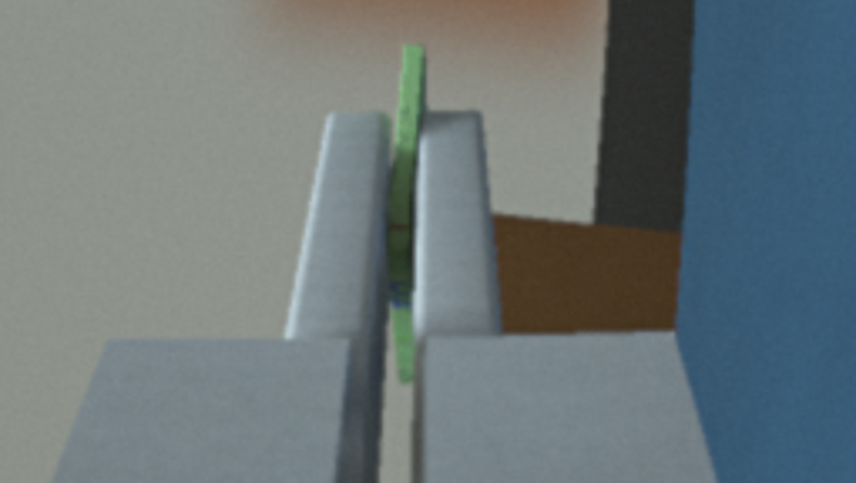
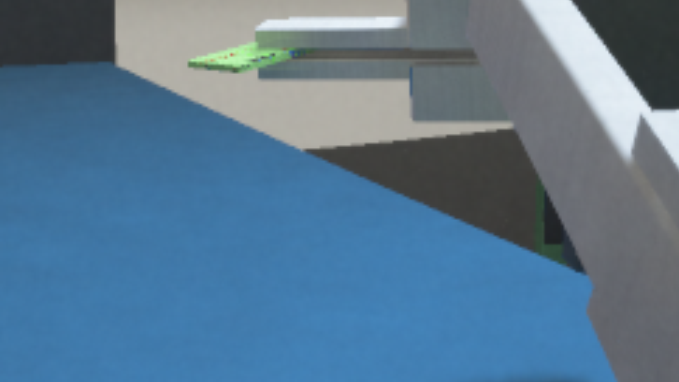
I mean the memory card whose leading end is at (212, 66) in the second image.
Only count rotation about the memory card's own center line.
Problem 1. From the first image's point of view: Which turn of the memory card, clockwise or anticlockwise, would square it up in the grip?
Anticlockwise
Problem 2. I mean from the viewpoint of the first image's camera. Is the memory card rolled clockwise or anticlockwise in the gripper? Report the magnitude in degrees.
Clockwise, 4.1°
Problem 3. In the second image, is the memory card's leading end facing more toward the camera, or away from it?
Toward
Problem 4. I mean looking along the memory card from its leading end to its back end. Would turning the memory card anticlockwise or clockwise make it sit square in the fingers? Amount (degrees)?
Clockwise, 4.1°
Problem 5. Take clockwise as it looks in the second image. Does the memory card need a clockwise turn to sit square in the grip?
Yes
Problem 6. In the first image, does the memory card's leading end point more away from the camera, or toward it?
Away
